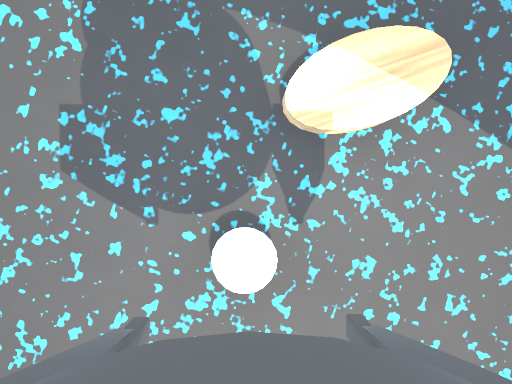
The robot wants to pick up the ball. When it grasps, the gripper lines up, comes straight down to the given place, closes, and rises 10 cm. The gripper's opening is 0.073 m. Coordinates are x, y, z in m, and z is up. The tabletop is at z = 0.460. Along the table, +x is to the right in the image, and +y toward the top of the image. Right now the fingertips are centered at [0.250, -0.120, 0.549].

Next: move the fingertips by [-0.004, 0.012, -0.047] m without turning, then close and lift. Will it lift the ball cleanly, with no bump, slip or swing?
No

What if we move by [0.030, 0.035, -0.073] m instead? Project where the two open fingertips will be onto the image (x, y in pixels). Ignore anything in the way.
[236, 217] and [365, 216]
